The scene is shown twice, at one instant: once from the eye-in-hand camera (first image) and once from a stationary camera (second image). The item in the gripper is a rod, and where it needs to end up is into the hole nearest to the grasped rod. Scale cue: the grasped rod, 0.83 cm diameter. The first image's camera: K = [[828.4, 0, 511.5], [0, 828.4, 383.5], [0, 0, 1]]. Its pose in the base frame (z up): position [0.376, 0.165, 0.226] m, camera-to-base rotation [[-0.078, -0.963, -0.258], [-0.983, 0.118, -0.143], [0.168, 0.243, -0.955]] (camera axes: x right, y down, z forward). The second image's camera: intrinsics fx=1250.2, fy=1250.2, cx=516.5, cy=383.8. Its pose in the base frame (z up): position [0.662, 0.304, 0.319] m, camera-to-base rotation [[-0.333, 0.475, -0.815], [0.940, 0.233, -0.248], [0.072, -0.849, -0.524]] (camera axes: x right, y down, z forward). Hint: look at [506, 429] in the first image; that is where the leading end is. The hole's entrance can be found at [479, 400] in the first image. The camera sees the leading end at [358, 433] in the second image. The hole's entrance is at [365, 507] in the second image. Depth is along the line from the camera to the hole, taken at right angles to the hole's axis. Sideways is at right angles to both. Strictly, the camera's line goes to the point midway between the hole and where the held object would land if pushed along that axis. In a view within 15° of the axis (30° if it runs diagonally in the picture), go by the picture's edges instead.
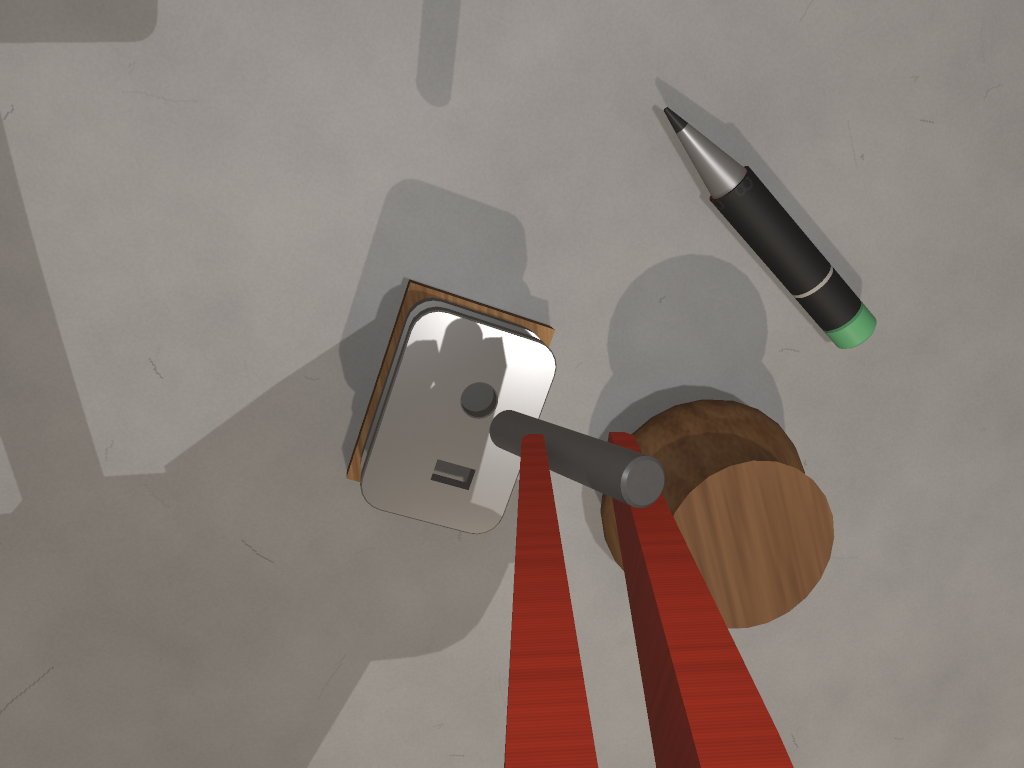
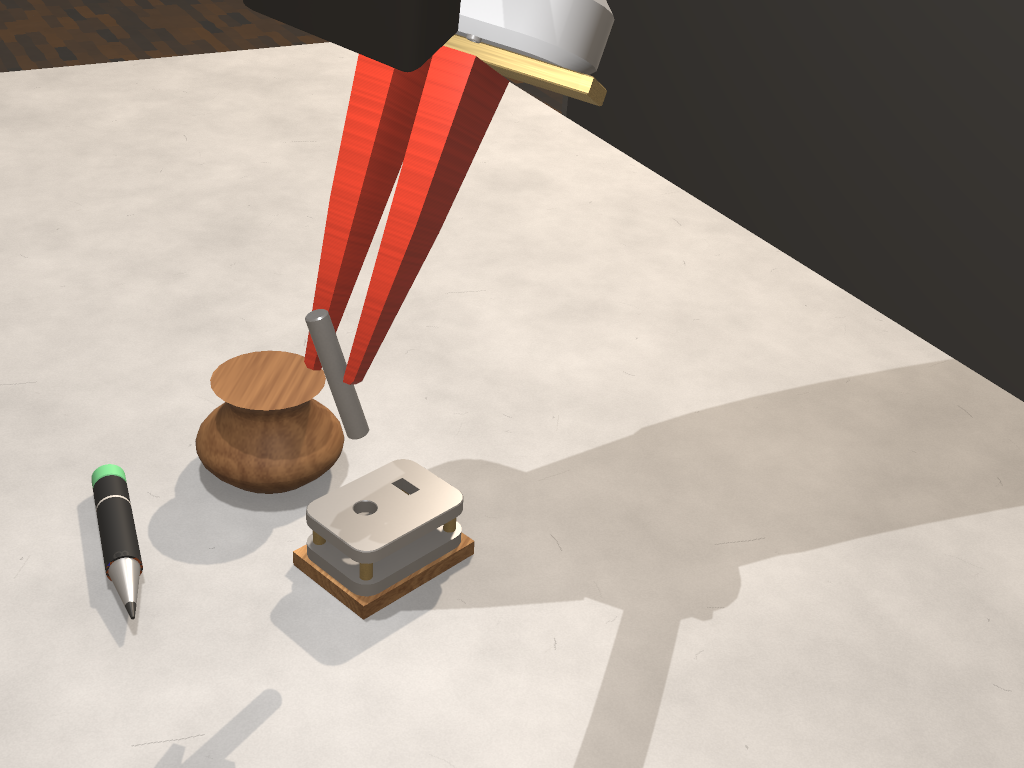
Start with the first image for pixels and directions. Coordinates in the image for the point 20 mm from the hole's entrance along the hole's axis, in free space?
[490, 423]
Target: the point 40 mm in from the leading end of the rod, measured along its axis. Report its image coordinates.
[610, 469]
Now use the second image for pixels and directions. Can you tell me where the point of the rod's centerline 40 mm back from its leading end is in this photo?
[324, 339]
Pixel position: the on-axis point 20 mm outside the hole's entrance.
[365, 464]
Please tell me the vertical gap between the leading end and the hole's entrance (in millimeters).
35.3 mm
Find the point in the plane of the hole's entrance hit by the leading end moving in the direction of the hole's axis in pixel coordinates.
[358, 511]
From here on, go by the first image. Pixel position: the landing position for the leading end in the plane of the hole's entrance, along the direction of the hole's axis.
[483, 387]
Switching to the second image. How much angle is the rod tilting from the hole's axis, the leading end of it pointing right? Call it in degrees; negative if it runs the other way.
17
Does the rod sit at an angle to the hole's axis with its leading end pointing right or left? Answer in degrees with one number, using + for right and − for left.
17
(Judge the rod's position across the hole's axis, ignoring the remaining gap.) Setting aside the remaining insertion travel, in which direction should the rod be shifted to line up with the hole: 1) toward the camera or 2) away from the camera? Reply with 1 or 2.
2
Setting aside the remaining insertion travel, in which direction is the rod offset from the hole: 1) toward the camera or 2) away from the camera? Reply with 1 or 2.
1
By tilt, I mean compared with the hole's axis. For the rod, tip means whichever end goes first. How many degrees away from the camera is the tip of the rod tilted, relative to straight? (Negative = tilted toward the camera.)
-3°
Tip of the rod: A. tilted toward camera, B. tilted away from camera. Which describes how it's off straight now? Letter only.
A
